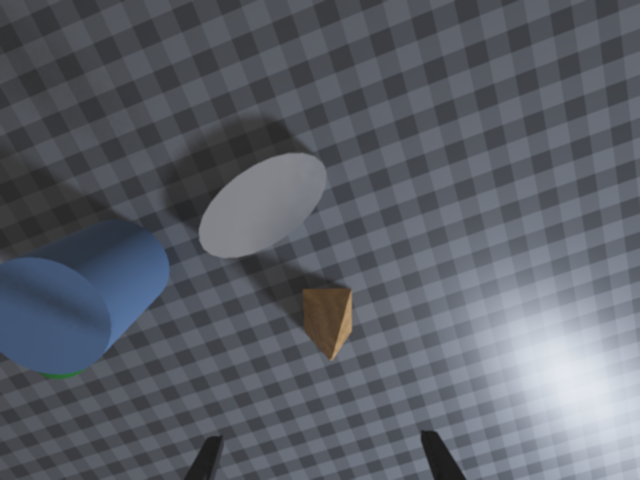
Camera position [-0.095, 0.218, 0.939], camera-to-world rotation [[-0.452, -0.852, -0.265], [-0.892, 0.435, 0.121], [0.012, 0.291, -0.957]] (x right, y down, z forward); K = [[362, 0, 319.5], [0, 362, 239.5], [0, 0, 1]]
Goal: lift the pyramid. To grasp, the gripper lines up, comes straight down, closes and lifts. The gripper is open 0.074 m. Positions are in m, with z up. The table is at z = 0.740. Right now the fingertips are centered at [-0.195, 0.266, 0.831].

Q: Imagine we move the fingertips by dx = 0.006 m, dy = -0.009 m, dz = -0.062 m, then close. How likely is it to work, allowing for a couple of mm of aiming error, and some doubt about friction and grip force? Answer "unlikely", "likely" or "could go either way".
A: likely

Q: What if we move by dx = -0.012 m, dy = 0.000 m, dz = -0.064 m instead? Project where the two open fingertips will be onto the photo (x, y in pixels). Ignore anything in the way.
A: [263, 360] and [396, 357]

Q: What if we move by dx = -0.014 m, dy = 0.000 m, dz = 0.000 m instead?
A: [243, 466] and [434, 461]
